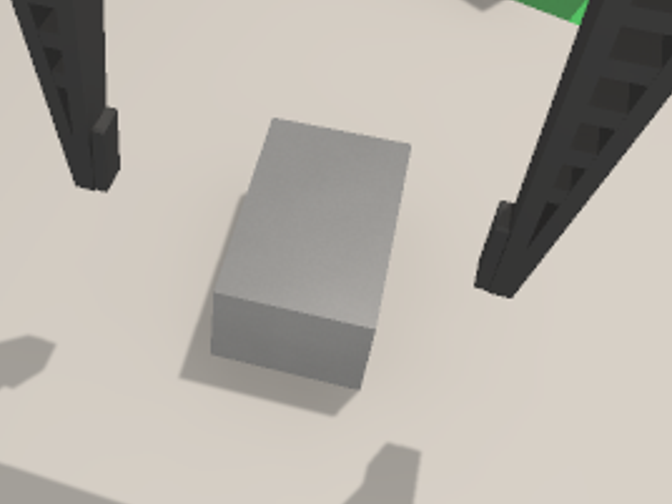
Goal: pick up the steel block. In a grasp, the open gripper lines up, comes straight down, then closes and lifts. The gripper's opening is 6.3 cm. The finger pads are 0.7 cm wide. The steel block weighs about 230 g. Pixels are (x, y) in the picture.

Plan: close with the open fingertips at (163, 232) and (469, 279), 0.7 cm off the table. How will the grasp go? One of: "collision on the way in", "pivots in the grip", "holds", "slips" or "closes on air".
holds
